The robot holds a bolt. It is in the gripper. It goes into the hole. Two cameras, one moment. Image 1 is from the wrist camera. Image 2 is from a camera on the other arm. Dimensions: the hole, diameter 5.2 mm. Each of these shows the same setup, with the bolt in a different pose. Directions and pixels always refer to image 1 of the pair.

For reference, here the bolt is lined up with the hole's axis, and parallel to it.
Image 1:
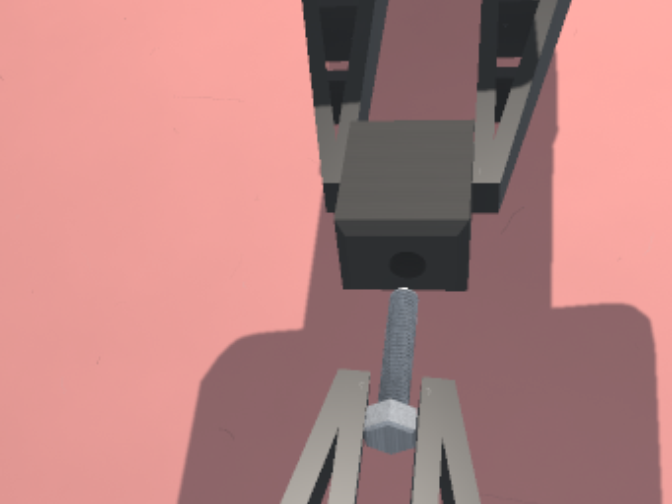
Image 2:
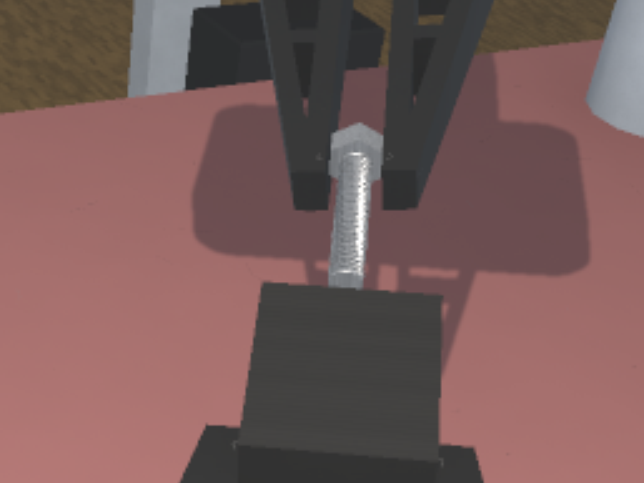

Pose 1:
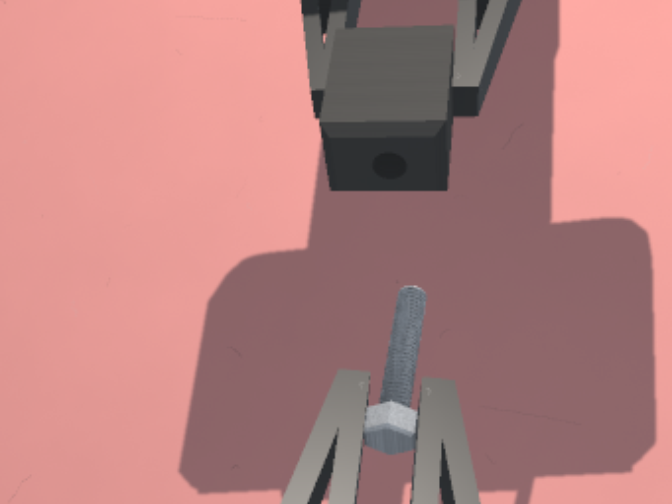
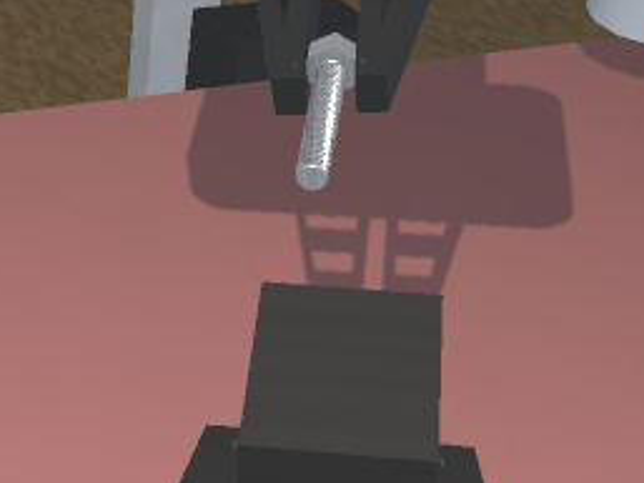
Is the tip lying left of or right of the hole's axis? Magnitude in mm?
5.1 mm right
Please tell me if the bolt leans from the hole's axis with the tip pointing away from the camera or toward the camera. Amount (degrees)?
1° away
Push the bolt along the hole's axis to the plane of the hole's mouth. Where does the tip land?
[424, 168]

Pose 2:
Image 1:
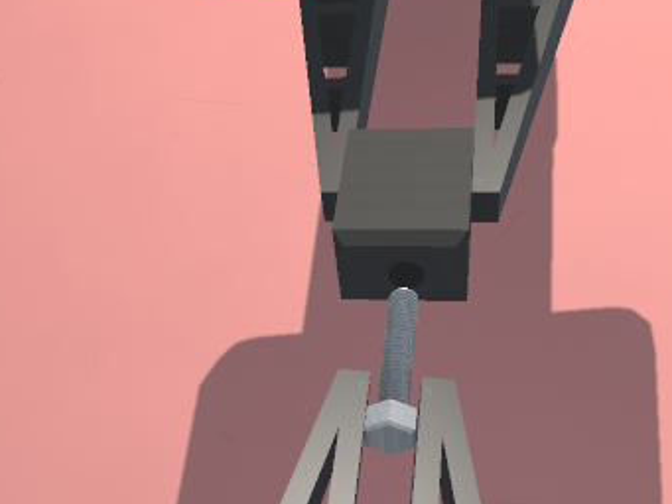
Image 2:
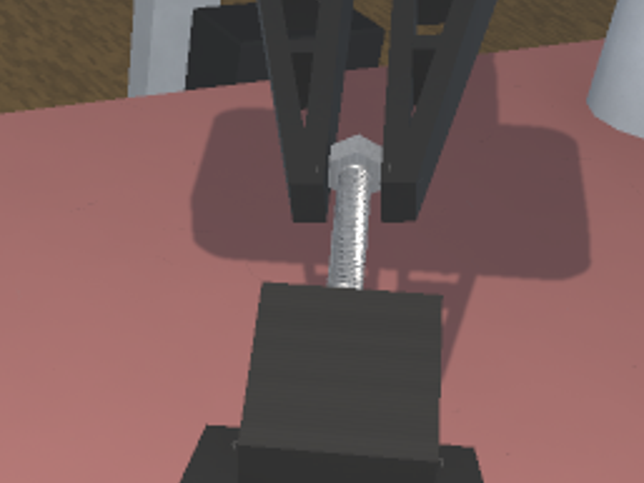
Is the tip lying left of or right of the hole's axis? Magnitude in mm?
0.0 mm
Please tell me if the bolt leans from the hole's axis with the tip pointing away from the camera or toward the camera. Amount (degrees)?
0°
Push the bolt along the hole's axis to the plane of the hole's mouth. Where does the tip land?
[406, 276]

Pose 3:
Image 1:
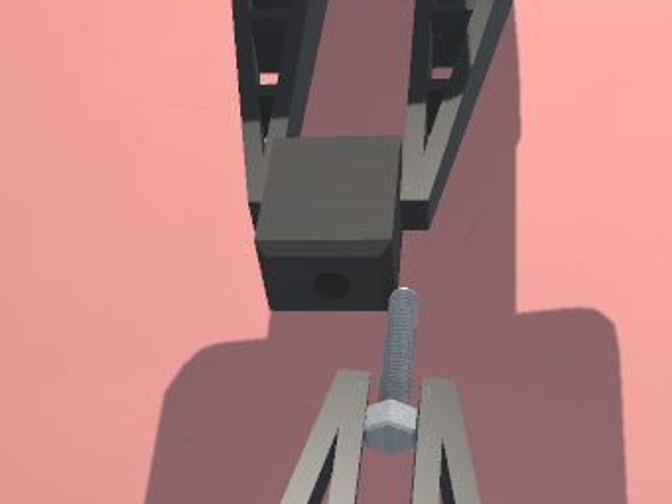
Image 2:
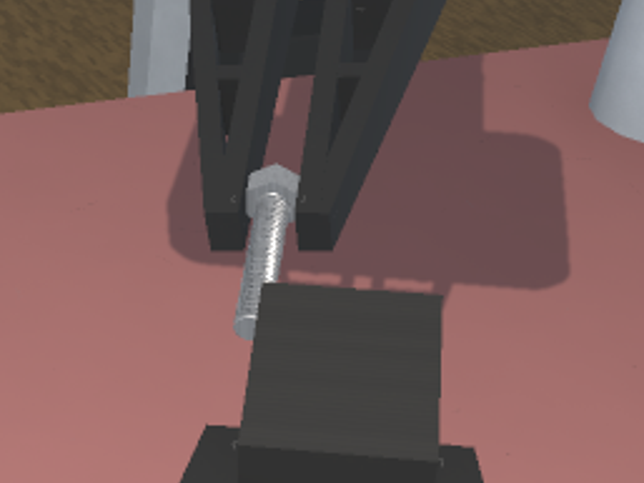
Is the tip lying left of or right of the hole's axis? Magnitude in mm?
9.8 mm right
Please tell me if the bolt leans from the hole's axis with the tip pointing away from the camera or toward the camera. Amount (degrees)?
0°
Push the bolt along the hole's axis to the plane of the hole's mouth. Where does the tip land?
[404, 296]

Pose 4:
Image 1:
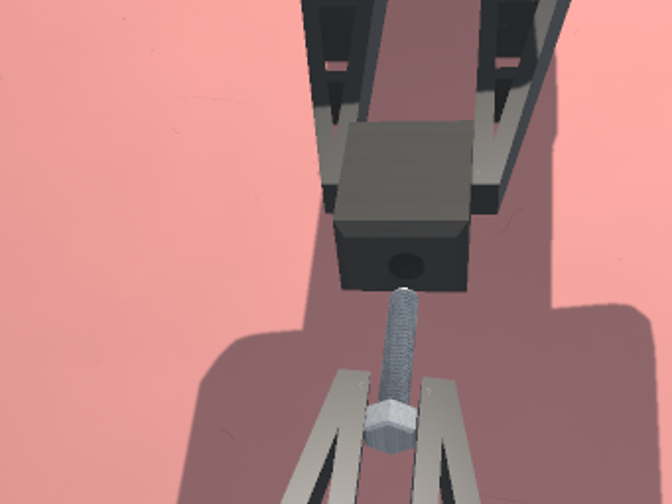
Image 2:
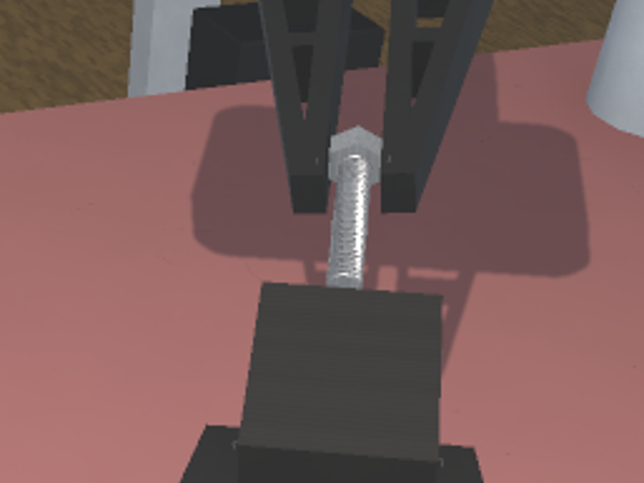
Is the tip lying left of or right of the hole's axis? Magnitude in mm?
0.1 mm right
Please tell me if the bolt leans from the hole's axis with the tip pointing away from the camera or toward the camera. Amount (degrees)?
0°
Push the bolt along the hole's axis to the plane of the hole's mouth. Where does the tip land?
[407, 267]
